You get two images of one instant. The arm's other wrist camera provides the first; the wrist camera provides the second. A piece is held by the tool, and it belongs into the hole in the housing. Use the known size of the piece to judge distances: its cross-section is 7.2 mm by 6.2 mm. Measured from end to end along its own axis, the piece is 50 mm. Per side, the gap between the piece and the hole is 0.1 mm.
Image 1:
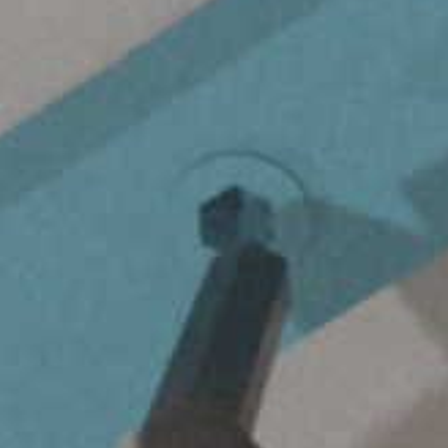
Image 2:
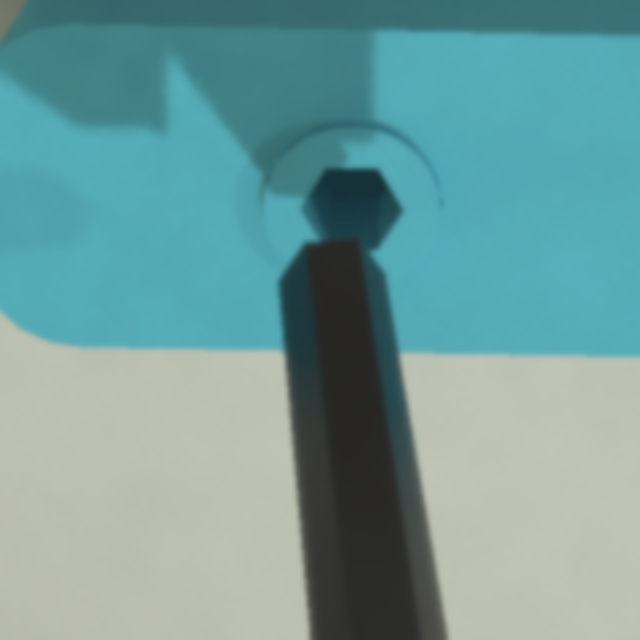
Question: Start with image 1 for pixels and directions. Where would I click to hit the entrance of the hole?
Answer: (236, 223)
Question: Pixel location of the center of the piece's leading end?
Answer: (252, 277)
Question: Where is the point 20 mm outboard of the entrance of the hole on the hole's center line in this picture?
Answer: (250, 363)
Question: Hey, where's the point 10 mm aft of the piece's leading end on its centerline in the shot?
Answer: (230, 339)
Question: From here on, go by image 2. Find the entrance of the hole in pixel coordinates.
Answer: (351, 209)
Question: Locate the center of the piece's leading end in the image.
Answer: (331, 273)
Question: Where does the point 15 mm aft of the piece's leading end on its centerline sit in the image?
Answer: (352, 438)
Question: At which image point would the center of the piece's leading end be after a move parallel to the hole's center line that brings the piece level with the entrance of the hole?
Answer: (338, 208)
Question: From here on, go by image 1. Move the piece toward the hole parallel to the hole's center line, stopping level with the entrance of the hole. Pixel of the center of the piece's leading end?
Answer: (245, 217)
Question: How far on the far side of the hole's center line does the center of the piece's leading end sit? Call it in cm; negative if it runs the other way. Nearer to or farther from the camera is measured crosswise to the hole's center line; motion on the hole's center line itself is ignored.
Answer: -0.05
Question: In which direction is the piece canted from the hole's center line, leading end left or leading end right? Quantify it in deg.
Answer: 12° right
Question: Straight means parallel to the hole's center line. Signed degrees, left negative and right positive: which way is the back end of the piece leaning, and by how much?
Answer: -12°
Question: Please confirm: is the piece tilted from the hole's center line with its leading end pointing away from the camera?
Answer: Yes
